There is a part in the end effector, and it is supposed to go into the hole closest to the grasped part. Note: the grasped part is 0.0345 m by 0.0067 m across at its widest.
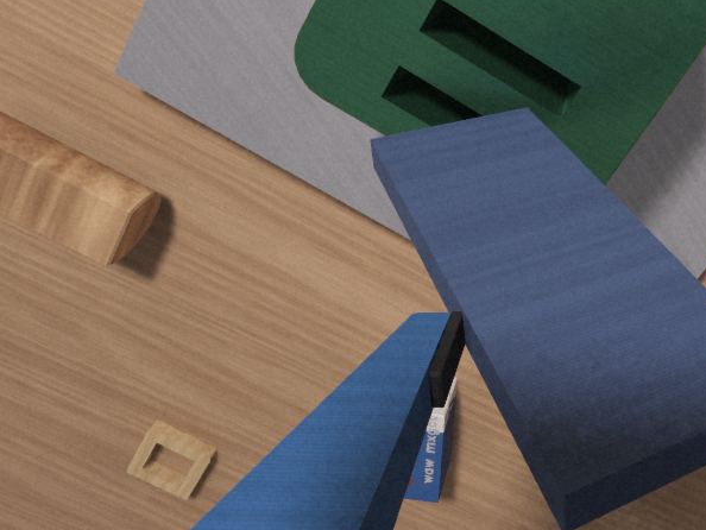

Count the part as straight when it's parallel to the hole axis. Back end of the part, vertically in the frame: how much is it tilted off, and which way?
8°, down
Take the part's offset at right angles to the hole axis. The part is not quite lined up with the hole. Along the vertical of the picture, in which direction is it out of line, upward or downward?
Upward
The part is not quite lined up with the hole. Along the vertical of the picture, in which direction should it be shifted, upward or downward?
Downward
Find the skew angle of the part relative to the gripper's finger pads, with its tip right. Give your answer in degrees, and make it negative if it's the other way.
-30
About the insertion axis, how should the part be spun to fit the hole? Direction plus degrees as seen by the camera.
CW 33°
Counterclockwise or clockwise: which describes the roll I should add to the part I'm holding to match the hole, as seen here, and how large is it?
Clockwise, 33°.
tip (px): (453, 135)
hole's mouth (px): (460, 123)
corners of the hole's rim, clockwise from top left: (399, 65), (539, 149), (519, 178), (380, 96)
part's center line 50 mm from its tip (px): (552, 268)
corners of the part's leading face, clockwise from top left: (369, 138), (527, 106), (527, 133), (373, 167)
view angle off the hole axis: 23°
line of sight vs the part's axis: 32°
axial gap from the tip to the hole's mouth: 10.8 mm
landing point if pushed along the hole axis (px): (463, 119)
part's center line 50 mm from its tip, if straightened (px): (380, 253)
